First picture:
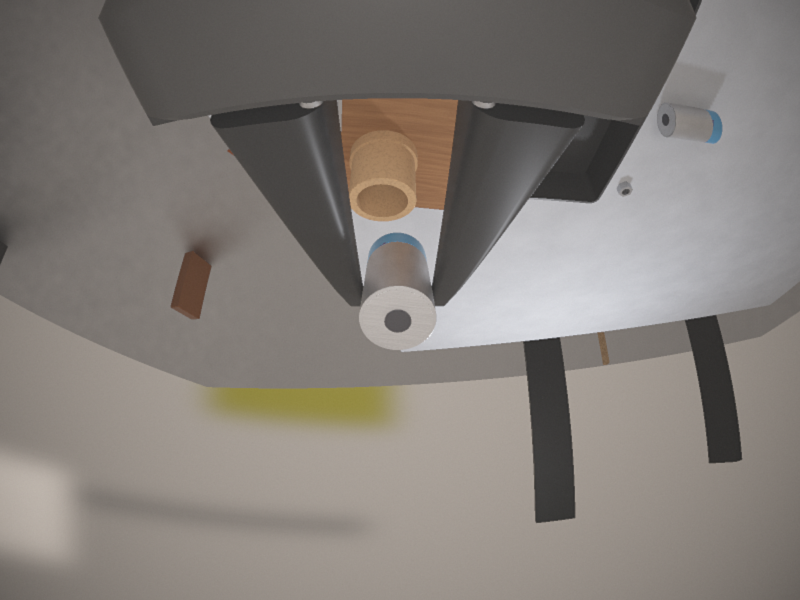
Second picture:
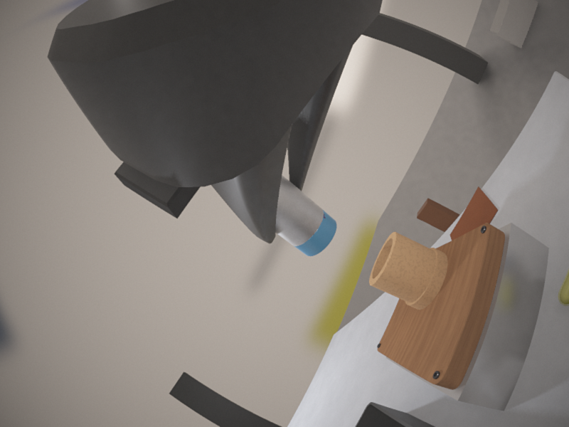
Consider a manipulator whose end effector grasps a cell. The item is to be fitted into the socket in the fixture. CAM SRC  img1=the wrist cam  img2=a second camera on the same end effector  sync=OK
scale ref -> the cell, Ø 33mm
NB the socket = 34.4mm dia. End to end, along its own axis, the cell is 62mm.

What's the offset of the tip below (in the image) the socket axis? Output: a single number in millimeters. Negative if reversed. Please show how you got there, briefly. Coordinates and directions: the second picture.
Tip at (320, 237), socket at (382, 258)
Gap along the axis ≈ 50.7 mm
Pushed straight in, it lands at (382, 266)
Its miss has a component of 7.3 px down in the image
Scale that way ≈ 1.34 px/mm
Offset = 7.3 / 1.34 = 5.4 mm
Answer: 5.4
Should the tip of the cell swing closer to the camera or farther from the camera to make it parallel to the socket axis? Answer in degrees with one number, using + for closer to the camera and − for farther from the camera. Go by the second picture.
32
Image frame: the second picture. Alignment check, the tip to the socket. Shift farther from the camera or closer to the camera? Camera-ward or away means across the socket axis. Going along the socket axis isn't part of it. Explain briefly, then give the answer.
The second picture: tip at (320, 237), socket at (382, 258)
The first picture: tip at (397, 259), socket at (382, 201)
Let g be the gap along the axis, d the offset away from the second picture's camera, and s the offset downward in the second picture
s ≈ 5.5 mm
In the second picture it looks 47.1 mm out along the axis: 0.98 g + 0.2 d = 47.1
In the first picture it looks 32.4 mm out along the axis: 0.76 g + 0.61 d + 0.22 s = 32.4
Solving: g = 50.5 mm, d = -11.7 mm
Answer: farther
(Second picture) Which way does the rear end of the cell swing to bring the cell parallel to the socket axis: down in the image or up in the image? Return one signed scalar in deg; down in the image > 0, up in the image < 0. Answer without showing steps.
12
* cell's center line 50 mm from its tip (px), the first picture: (397, 306)
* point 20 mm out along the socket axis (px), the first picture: (381, 225)
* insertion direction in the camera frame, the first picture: [0.00, -0.91, 0.42]
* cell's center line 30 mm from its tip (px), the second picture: (289, 213)
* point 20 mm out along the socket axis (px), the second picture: (359, 247)
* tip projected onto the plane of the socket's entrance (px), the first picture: (397, 192)
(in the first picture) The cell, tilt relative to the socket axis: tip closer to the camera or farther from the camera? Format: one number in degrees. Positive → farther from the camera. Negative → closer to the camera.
34
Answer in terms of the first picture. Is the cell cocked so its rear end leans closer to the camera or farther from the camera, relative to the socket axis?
closer
